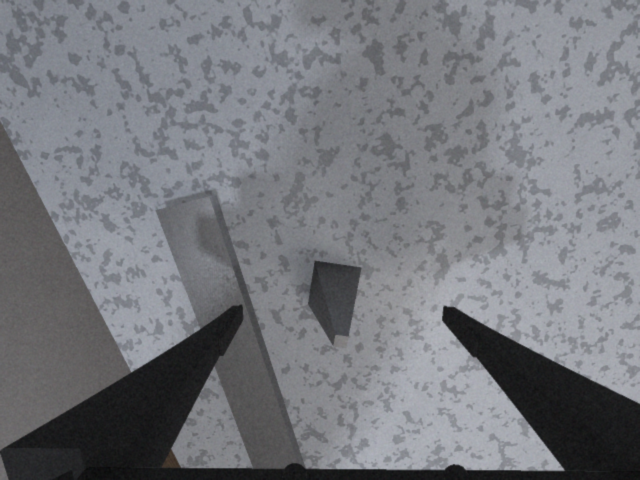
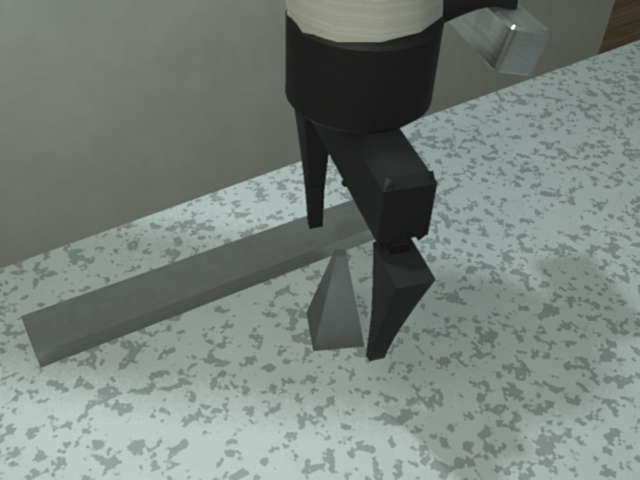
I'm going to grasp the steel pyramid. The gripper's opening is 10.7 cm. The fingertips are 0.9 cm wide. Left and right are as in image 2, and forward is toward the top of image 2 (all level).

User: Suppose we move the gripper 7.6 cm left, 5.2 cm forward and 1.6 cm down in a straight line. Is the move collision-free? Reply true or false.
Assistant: true
